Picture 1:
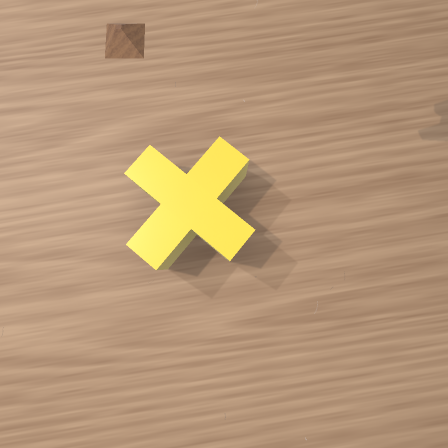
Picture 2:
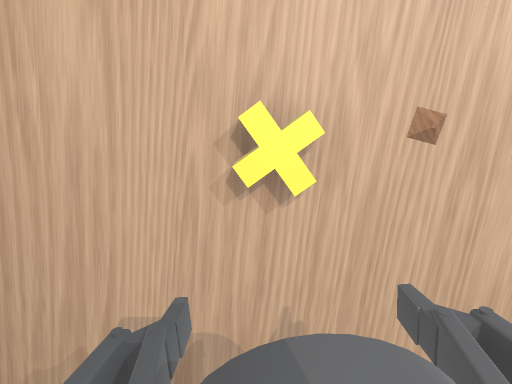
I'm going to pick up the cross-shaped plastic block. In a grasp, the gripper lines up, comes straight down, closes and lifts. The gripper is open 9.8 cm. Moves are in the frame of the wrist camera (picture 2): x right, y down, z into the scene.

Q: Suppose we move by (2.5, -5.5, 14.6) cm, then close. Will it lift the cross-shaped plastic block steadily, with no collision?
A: No.

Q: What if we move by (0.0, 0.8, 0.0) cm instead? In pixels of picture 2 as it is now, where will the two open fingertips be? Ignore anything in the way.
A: (189, 329) and (396, 317)

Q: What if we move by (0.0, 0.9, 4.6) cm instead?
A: (205, 299) and (363, 290)

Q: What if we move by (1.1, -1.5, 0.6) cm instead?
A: (215, 278) and (415, 266)

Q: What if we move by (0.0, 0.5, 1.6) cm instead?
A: (196, 311) and (383, 300)

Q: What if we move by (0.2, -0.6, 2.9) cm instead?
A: (204, 282) and (378, 271)

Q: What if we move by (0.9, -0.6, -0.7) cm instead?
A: (206, 305) and (424, 293)

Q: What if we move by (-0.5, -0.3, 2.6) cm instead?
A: (191, 290) and (367, 279)
